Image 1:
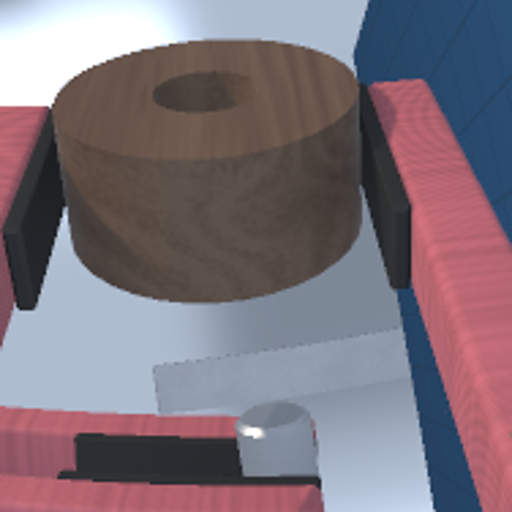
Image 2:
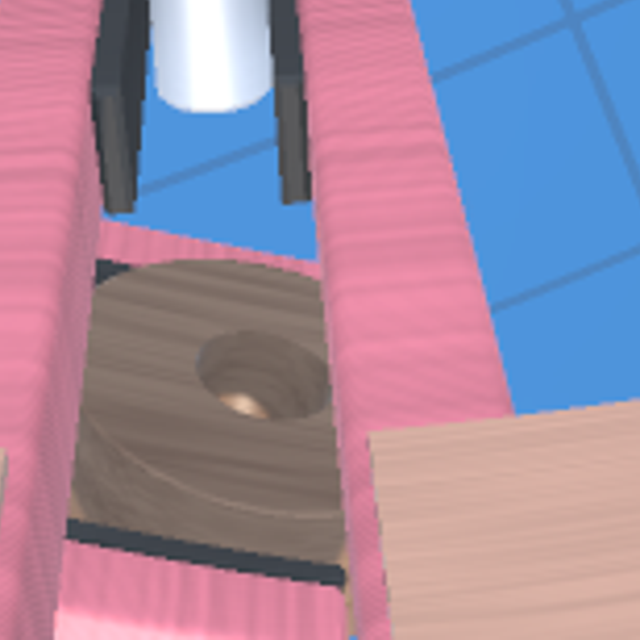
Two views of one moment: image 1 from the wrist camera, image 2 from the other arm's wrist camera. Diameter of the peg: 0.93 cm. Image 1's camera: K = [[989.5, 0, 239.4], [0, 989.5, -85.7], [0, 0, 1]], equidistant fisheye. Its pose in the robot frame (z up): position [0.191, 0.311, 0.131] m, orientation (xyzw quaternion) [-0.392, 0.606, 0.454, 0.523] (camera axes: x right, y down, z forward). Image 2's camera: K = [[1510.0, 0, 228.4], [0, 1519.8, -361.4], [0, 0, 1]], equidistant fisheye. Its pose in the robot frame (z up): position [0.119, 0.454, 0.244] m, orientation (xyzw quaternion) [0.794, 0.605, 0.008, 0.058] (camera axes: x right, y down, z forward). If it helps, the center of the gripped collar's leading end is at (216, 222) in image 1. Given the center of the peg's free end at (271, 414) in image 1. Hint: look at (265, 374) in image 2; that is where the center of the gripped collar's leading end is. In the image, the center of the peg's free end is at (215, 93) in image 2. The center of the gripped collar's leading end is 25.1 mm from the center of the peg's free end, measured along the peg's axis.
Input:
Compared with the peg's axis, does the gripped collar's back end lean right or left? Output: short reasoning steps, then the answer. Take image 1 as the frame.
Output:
Leading end at (216, 222)
10 mm back along its center line: (209, 149)
If it were straight, that would be at (203, 142)
The difference has a component of 5.3 px right
At about 8.52 px/mm, that's 5.3 / 8.52 = 0.6 mm
Its back end leans asin(0.6 / 10) = 3° that way, so its leading end points left
=> right
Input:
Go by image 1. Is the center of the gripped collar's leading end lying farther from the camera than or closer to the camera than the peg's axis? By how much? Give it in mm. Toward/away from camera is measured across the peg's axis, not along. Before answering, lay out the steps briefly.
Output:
Image 1: leading end at (216, 222), peg at (271, 414)
Image 2: leading end at (265, 374), peg at (215, 93)
Let g be the gap along the axis, d the offset away from image 1's camera, and s the offset to the right in image 1
s ≈ -3.0 mm
In image 1 it looks 23.9 mm out along the axis: 0.91 g + 0.41 d + 0.01 s = 23.9
In image 2 it looks 2.2 mm across the axis (right is positive): 0.99 d + 0.11 s = 2.2
Solving: g = 25.1 mm, d = 2.6 mm
=> farther, 2.6 mm
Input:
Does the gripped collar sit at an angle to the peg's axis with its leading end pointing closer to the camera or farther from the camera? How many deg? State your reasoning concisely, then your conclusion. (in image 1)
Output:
If it were straight, the gripped collar would be seen about 77° from end-on
It's seen about 60° from end-on
Its back end leans 77 - 60 = 17° closer to the camera, so its leading end points farther from the camera
=> farther, 17 deg
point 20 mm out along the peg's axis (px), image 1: (247, 264)
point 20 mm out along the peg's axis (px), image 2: (233, 307)
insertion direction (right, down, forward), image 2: [-0.07, -0.99, -0.10]
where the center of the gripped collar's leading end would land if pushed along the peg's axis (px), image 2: (245, 107)
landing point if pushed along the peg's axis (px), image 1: (246, 410)
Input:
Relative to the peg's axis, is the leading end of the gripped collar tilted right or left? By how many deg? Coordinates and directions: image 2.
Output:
right, 17 deg
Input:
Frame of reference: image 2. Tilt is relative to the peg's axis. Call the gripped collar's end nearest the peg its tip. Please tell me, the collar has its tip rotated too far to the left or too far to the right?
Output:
Too far to the right.
